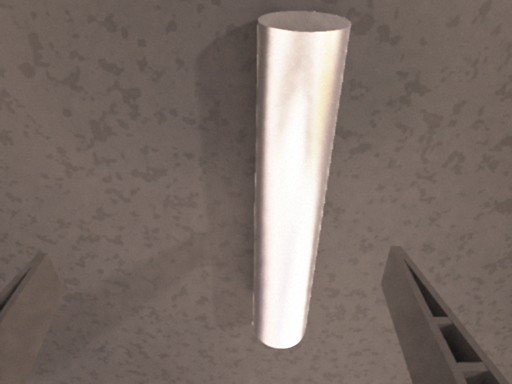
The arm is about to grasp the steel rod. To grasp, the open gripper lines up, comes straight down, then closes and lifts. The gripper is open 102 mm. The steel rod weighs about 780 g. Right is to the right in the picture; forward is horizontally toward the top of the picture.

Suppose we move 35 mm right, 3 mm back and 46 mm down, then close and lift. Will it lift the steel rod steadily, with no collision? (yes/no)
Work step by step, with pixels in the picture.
Open fingertips: (189, 191) and (437, 186)
Their height above the table: 14 mm
Way in: clear.
The fingers overlap it by 15 mm from their tips.
Width at the pads: 28 mm
Once gripped, the pads press on it head-on.
Weight: about 780 g
Center of mass: (288, 213), 12 mm horizontally from the middle of where it's gripped
The pads can hold that.
Answer: yes

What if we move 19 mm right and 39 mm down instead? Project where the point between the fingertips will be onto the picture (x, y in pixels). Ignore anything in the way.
(275, 193)

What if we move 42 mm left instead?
(86, 270)
